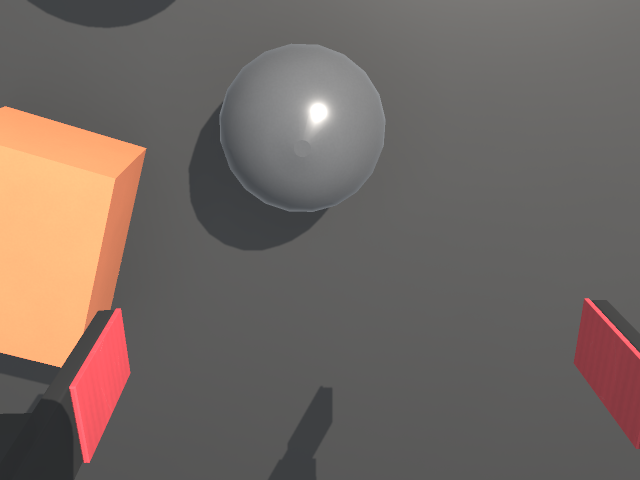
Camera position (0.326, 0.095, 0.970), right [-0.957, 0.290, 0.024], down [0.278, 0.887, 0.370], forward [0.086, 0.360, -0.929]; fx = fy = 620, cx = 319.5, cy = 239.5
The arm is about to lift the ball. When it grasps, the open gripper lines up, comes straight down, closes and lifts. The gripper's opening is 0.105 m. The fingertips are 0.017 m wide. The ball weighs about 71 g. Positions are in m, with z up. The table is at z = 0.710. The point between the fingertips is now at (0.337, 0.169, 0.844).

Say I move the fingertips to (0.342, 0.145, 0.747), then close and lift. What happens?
It's held firmly, and lifts cleanly.
